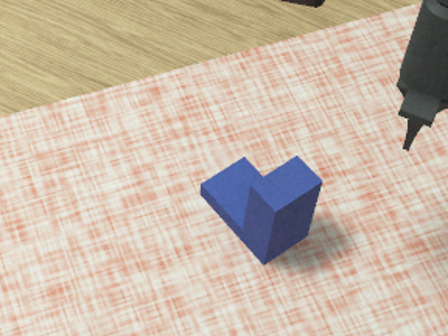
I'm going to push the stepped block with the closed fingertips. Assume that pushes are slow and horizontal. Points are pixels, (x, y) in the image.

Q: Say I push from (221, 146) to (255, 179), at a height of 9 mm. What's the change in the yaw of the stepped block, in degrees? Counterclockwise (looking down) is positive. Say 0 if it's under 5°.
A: -7
